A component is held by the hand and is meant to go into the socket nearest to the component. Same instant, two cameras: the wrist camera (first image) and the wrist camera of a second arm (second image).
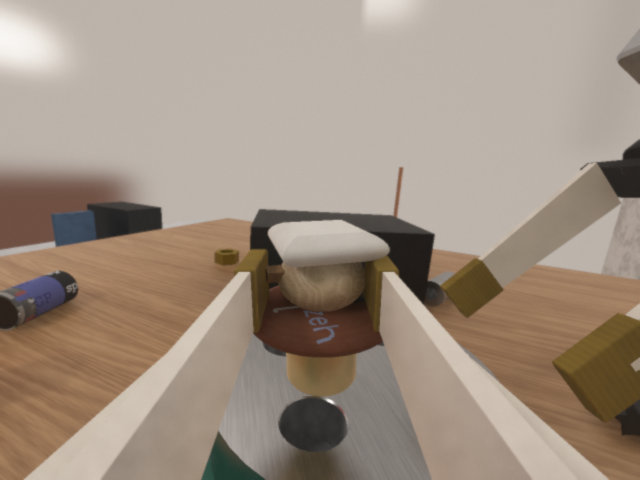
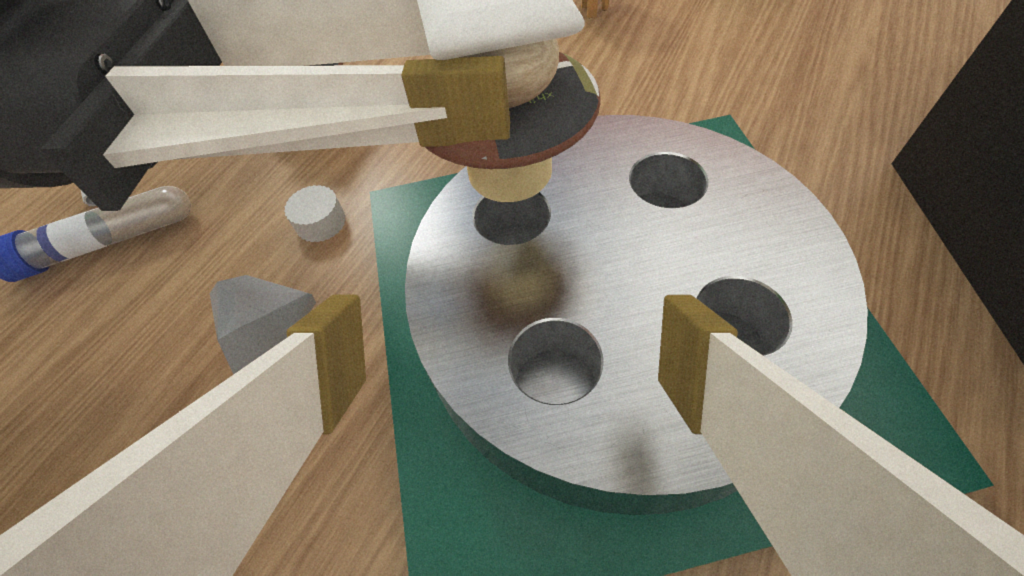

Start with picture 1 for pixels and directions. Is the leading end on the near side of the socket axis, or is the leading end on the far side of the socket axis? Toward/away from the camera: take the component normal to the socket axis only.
Far side
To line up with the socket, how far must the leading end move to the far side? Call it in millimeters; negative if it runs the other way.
-1
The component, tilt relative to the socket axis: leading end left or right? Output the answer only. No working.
Right
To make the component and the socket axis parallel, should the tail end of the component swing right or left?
Right
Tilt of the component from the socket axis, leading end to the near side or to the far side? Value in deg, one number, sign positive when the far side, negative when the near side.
1
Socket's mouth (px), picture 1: [313, 420]
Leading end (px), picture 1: [321, 373]
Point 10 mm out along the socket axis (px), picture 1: [314, 401]
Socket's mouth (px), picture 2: [511, 213]
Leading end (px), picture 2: [510, 174]
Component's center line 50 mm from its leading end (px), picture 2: [496, 30]
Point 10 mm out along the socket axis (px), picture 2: [509, 195]
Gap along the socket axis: 23 mm
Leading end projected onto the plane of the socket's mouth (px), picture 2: [514, 217]
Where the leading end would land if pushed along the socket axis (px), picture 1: [317, 418]
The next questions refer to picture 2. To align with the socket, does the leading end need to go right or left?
Left
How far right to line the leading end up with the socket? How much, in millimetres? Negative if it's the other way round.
-1
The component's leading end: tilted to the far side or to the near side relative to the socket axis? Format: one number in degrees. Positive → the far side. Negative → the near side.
-4
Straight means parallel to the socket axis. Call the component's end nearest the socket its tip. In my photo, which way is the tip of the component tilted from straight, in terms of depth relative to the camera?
Toward the camera
